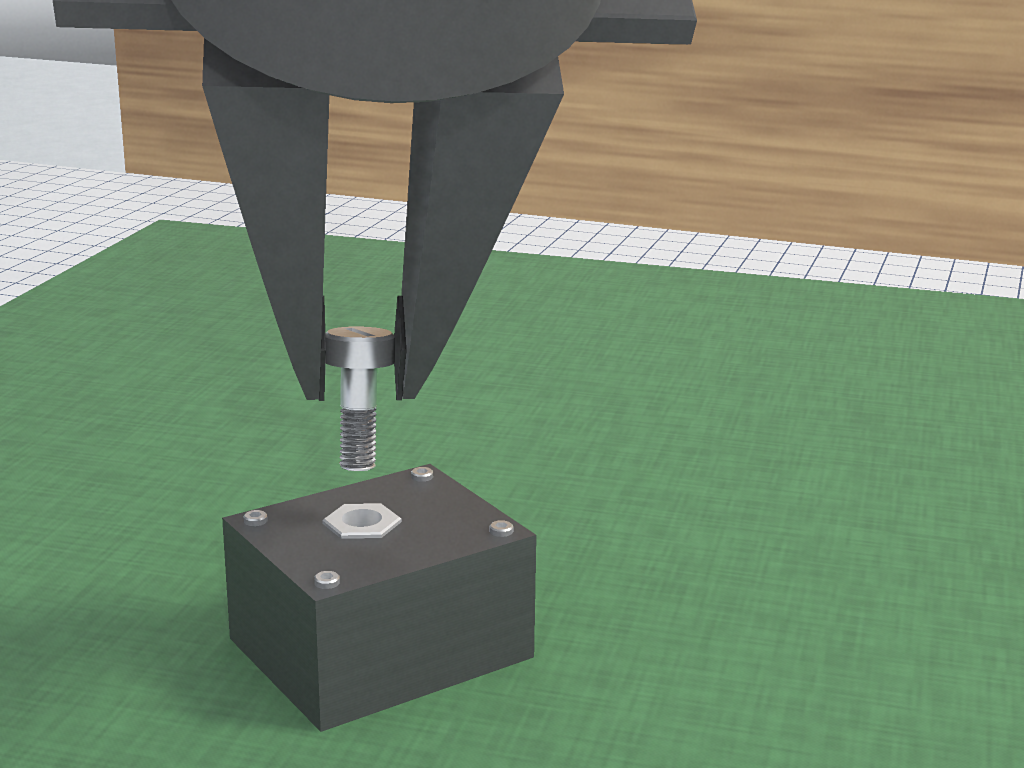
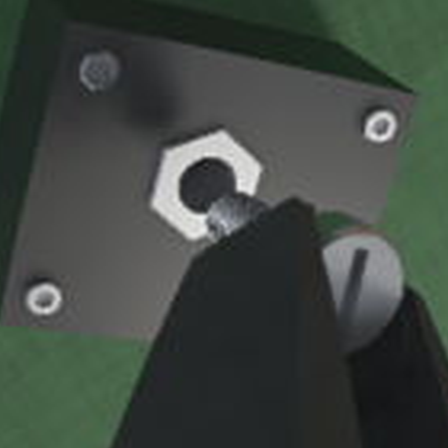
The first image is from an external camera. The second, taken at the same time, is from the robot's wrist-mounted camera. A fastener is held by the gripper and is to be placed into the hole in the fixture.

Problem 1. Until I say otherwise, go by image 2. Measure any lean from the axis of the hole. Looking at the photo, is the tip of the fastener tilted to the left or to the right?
To the left.
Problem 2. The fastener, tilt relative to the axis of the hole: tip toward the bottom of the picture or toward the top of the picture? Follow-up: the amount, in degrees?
4.8 degrees down
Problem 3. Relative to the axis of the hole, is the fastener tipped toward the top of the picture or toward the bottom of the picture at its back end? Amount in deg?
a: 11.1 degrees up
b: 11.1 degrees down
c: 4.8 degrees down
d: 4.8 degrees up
d
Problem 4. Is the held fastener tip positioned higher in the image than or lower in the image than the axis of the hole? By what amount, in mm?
0.4 mm higher
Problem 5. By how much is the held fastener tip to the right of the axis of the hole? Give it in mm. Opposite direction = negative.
-0.5
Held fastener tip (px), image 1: (357, 466)
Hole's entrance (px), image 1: (361, 517)
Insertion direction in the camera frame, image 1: [-0.01, 0.93, 0.37]
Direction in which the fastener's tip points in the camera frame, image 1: [-0.04, 0.98, 0.21]
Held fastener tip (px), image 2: (231, 217)
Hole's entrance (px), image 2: (207, 185)
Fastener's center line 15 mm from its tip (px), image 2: (286, 252)
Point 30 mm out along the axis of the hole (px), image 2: (281, 277)
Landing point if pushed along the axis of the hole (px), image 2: (203, 183)
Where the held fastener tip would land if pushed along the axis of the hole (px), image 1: (359, 518)
